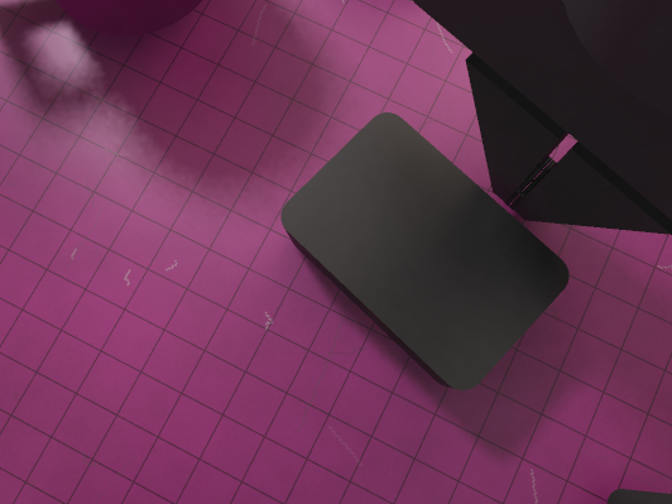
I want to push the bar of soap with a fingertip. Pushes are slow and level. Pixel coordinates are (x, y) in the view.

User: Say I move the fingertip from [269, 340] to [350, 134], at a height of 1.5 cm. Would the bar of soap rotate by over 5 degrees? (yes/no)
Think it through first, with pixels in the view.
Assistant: In the view, it goes mostly up.
The center of mass is at [419, 253].
The push's line passes left of the center of mass.
Pushing up, left of the center of mass, turns it clockwise.
Answer: yes
